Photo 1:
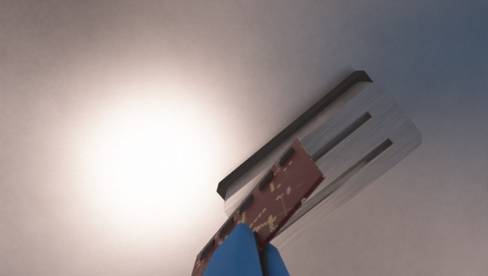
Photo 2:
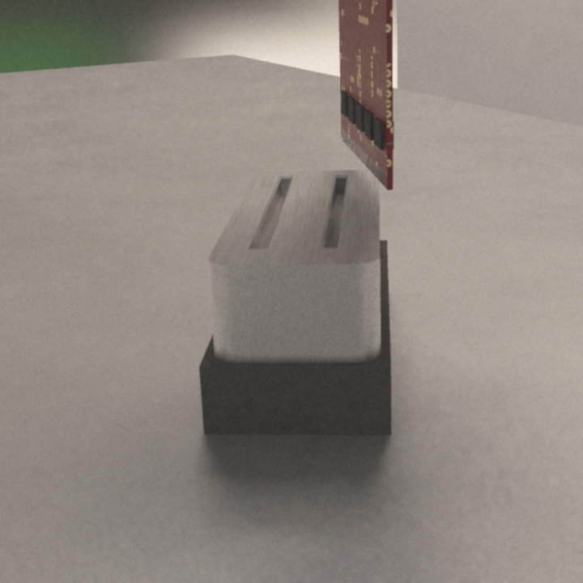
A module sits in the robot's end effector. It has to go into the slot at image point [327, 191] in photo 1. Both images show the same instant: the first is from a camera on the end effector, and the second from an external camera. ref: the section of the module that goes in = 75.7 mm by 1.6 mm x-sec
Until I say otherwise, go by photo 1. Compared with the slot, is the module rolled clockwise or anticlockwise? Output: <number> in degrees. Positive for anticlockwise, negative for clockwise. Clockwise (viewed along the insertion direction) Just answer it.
11.1
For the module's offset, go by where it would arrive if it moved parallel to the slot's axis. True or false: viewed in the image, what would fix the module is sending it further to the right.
True
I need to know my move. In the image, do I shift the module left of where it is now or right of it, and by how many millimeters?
Right of it, 38.9 mm
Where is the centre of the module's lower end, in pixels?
(246, 199)
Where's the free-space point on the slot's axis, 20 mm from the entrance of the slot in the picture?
(336, 205)
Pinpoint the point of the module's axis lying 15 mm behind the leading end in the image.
(245, 210)
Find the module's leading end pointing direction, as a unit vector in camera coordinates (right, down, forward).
[0.01, -0.17, 0.99]
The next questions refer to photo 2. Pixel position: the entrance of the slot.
(274, 207)
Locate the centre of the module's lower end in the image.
(364, 161)
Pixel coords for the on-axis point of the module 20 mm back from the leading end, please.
(363, 93)
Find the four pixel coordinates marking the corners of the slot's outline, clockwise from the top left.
(281, 176), (291, 176), (265, 248), (251, 248)
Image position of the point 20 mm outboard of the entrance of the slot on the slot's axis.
(271, 133)
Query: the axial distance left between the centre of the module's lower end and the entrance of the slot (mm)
5.4
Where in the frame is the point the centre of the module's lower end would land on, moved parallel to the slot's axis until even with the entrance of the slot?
(364, 179)
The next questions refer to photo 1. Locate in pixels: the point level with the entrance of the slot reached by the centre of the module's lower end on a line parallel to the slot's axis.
(246, 195)
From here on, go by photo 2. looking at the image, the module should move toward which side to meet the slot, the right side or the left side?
the left side
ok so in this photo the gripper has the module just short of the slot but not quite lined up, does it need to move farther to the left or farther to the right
farther to the left
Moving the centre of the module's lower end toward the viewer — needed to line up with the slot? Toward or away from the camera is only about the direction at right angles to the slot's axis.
Yes
